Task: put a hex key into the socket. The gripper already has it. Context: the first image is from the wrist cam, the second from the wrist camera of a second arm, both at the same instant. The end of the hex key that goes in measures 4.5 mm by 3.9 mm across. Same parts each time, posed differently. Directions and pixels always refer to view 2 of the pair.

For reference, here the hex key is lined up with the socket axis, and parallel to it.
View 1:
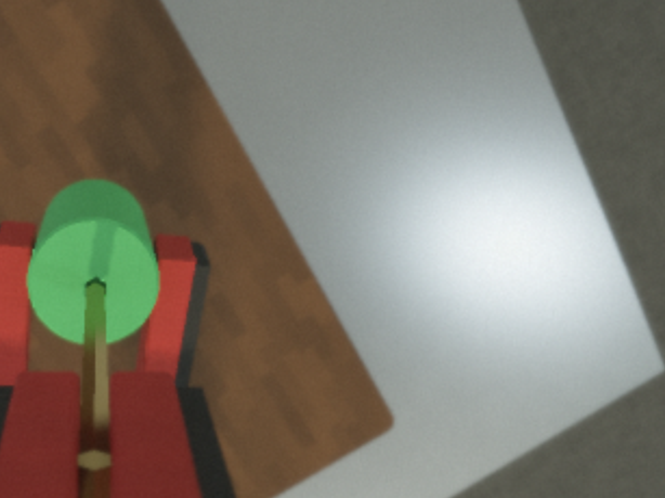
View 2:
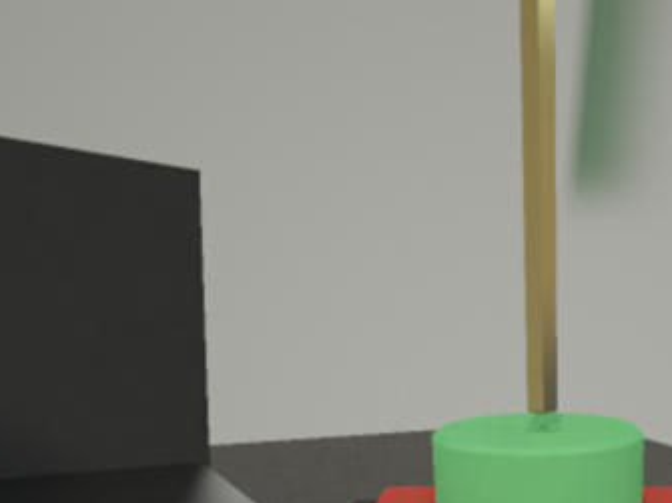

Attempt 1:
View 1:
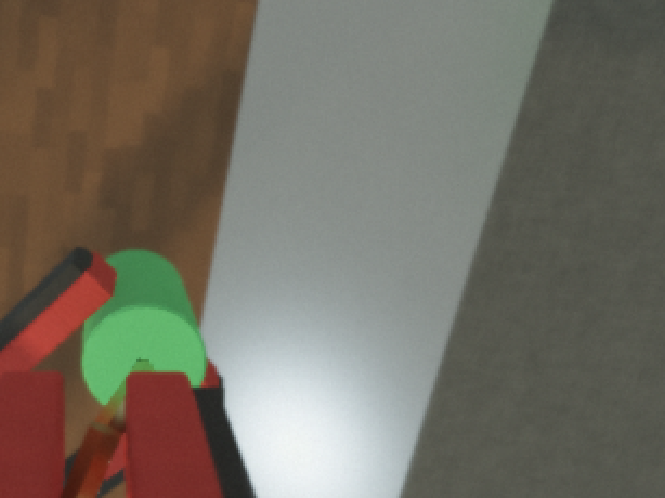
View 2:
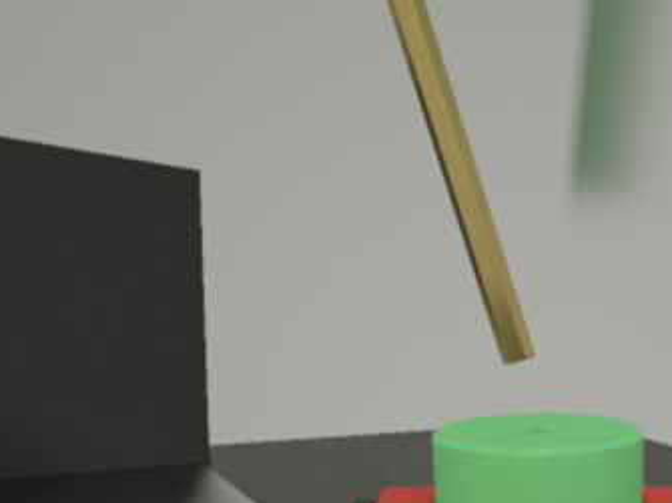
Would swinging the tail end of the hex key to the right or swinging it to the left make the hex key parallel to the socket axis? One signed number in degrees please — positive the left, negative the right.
-17
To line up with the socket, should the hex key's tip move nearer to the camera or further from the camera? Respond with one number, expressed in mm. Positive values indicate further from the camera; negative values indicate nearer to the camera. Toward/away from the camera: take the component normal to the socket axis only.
-2.3
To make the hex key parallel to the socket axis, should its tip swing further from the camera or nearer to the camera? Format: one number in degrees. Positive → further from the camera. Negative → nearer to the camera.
6
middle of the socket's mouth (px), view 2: [542, 429]
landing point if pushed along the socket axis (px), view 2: [521, 426]
